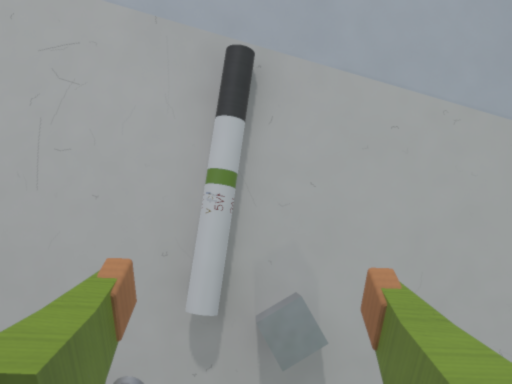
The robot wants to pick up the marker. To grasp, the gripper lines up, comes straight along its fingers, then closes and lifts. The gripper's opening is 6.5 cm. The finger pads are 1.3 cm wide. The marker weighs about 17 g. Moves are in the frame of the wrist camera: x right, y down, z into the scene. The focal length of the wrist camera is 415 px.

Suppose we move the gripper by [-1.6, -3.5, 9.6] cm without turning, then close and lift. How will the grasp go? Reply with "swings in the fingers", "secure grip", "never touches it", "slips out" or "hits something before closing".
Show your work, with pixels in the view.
Open fingertips: [157, 174] and [283, 178]
Their height above the table: 1.1 cm
Way in: clear.
The fingers overlap it by 1.1 cm from their tips.
Width at the pads: 1.5 cm
Once gripped, the pads press on it about 5° from head-on.
Weight: about 17 g
Center of mass: [222, 174]
The pads can hold that.
Answer: secure grip

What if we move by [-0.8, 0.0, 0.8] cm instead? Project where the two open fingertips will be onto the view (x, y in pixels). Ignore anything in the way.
[117, 275] and [331, 283]

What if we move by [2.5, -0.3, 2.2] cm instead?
[229, 257] and [421, 264]
